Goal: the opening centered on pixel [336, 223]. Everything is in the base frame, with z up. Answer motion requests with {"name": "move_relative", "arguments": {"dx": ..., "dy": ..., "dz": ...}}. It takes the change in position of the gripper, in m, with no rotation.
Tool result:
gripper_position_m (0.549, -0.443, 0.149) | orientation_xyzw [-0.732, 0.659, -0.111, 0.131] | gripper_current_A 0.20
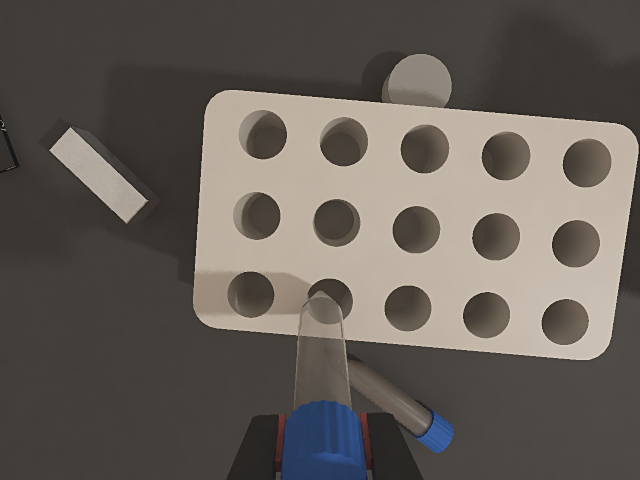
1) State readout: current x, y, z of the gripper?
(0.549, -0.443, 0.149)
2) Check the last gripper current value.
0.20 A
